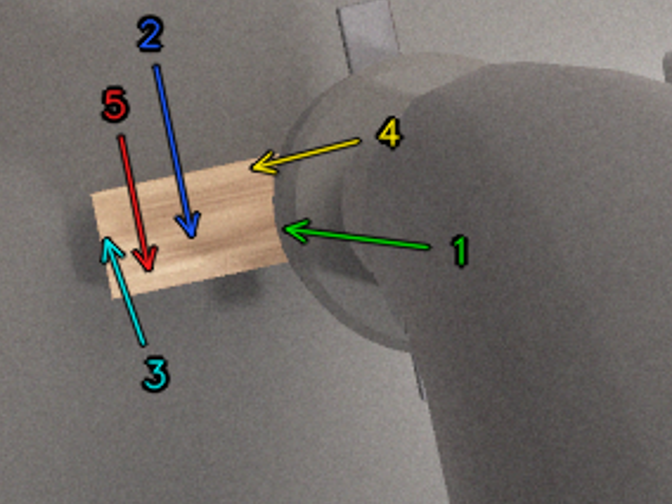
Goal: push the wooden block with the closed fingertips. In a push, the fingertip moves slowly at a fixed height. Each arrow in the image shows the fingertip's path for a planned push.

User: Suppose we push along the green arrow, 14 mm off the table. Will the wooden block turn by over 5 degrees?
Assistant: No.
